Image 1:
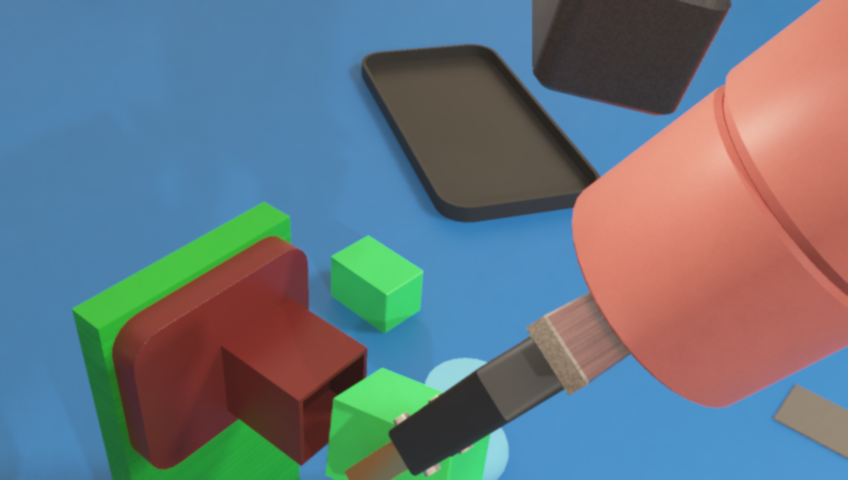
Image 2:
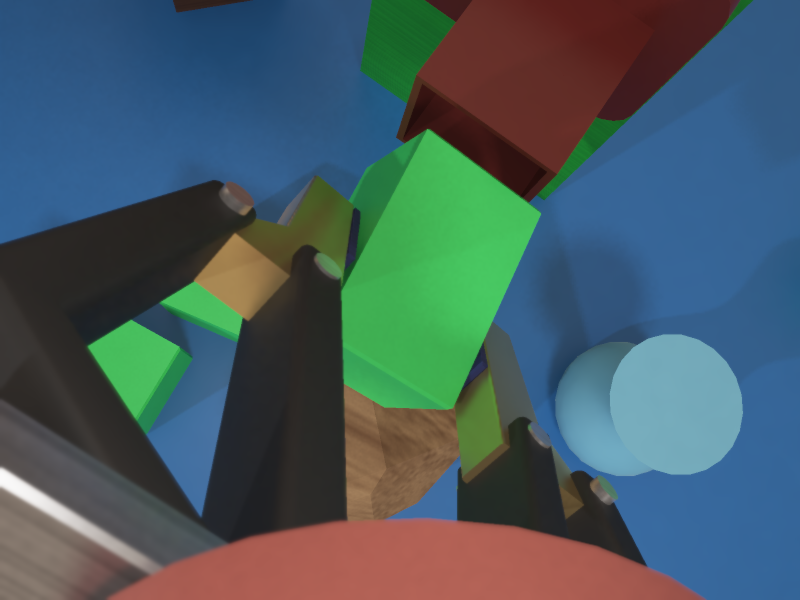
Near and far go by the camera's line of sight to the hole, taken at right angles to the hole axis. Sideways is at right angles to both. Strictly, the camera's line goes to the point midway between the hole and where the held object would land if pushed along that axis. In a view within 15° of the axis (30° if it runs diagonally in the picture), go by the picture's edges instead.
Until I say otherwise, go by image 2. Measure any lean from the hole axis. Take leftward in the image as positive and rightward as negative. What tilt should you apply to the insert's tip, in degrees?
-8°
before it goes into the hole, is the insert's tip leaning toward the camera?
no
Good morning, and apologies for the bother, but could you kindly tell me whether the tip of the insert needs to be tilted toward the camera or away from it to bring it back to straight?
Toward
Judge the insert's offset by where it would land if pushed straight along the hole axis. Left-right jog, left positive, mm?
1 mm
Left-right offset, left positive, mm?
-1 mm
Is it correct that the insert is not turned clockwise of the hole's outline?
No
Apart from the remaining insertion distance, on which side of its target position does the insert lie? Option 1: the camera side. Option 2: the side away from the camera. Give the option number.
2
